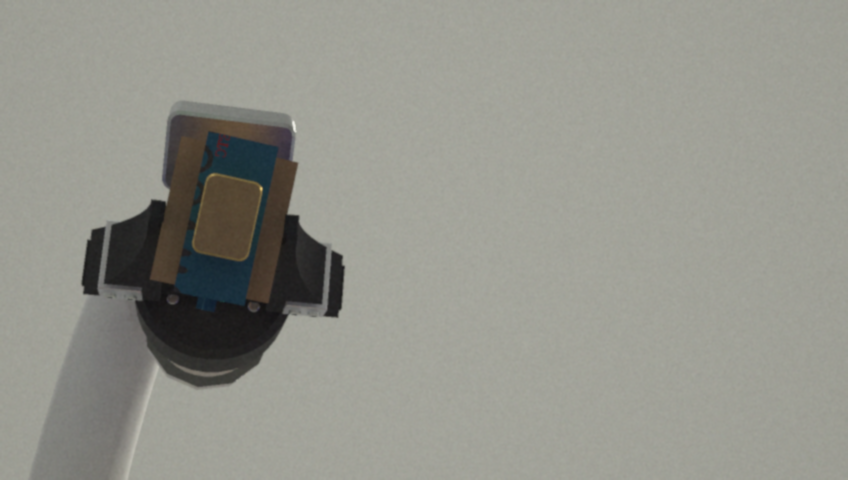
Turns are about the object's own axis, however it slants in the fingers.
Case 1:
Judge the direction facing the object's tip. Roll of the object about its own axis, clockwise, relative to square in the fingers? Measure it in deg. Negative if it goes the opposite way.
6
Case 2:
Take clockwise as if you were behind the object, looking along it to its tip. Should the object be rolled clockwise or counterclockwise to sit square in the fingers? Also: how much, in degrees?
6° clockwise
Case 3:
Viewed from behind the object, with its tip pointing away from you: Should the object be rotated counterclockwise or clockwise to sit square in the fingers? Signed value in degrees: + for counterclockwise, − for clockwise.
-6
